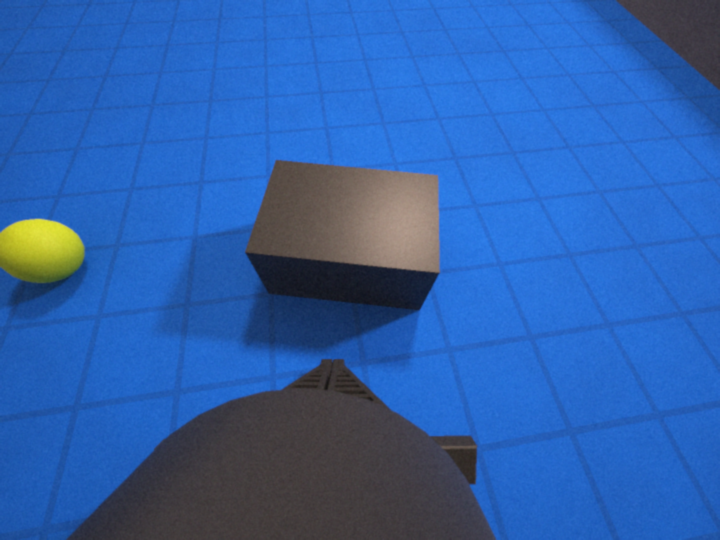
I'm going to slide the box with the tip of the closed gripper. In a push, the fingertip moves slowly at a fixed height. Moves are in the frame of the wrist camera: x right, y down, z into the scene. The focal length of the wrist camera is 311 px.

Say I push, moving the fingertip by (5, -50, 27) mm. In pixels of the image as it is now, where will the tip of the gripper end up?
(345, 273)

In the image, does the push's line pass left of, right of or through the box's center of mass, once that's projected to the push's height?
Through it

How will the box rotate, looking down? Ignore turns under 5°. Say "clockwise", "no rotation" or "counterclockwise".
no rotation

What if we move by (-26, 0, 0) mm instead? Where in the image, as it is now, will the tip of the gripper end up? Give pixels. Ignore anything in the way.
(282, 371)
